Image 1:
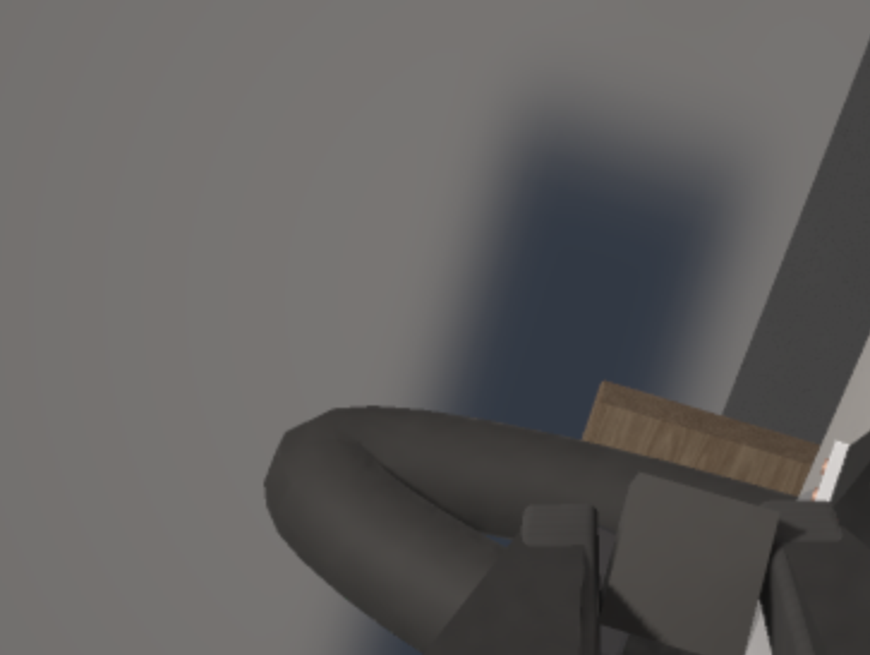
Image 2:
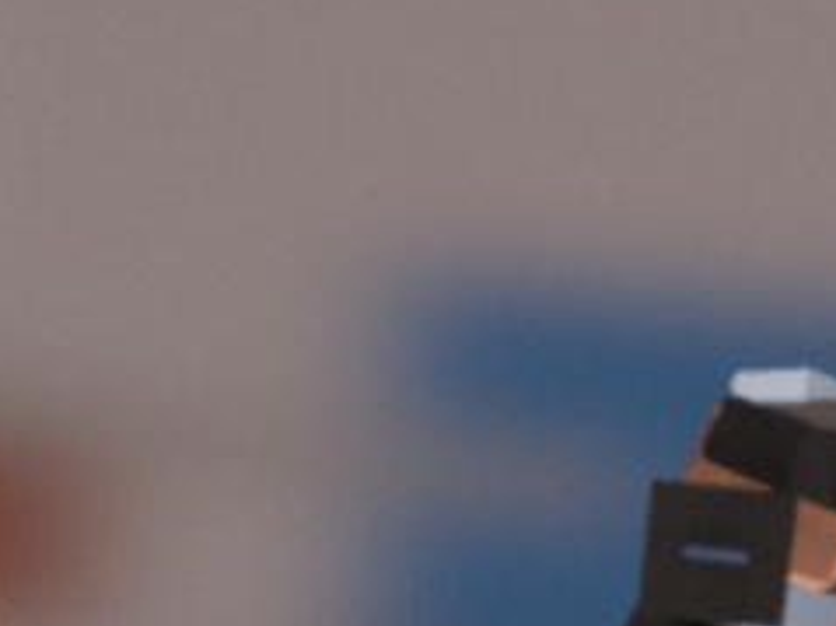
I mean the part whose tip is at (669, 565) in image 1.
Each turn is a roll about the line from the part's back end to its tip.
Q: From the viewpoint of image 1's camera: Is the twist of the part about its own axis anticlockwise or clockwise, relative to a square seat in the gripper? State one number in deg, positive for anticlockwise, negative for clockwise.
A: -17

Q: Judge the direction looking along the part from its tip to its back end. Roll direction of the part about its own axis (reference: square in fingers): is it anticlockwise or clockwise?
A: anticlockwise

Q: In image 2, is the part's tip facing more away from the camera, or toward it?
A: toward
